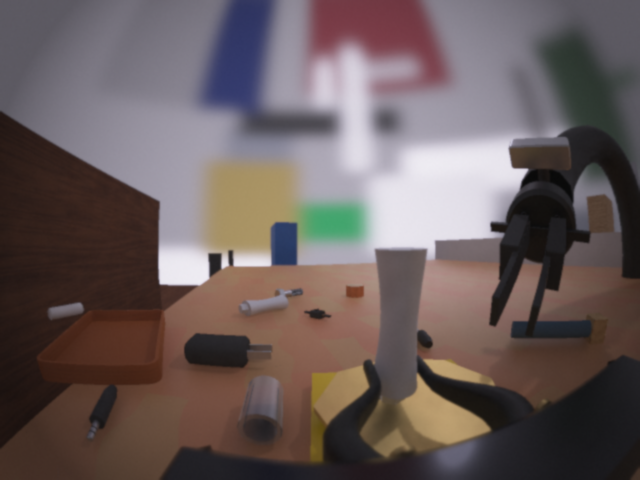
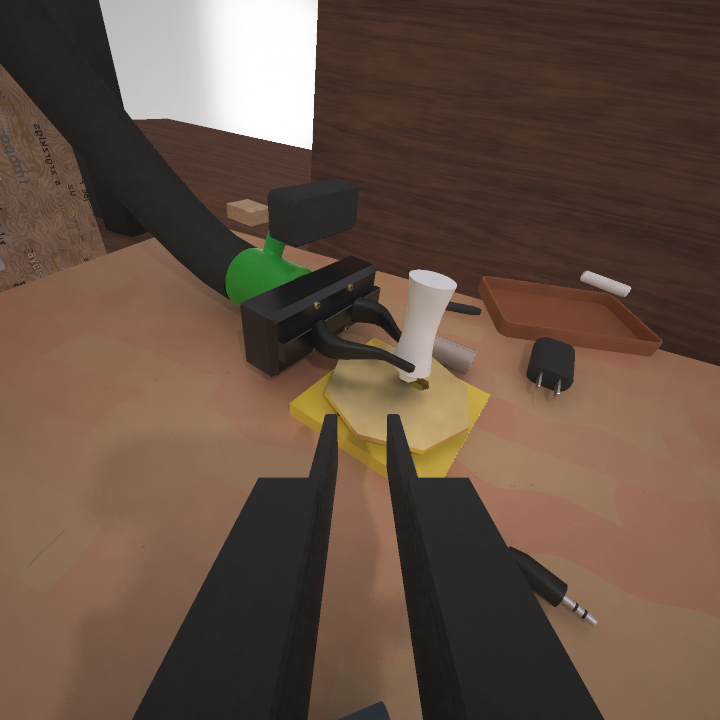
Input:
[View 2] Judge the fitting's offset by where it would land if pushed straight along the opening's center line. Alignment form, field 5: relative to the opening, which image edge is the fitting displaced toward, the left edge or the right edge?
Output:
Left edge
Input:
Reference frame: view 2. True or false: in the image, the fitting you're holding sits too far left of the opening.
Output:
True
